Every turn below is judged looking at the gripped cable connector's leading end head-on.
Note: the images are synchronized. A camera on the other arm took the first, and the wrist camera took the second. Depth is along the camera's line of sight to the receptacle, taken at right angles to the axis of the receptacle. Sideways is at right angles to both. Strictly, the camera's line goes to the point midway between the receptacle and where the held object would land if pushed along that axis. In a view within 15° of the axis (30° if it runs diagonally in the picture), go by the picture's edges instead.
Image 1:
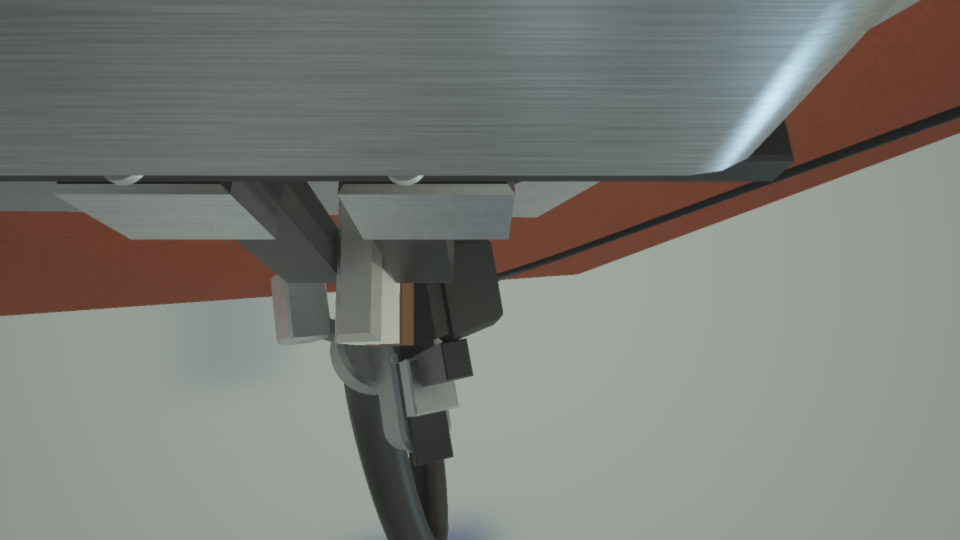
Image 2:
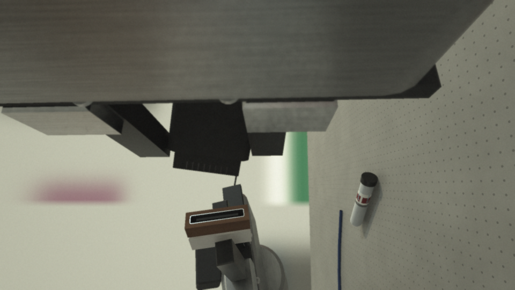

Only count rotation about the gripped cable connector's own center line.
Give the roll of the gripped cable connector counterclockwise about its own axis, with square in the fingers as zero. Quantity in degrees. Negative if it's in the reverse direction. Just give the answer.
-10.0
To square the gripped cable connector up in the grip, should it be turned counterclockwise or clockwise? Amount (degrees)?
counterclockwise, 10.0 degrees
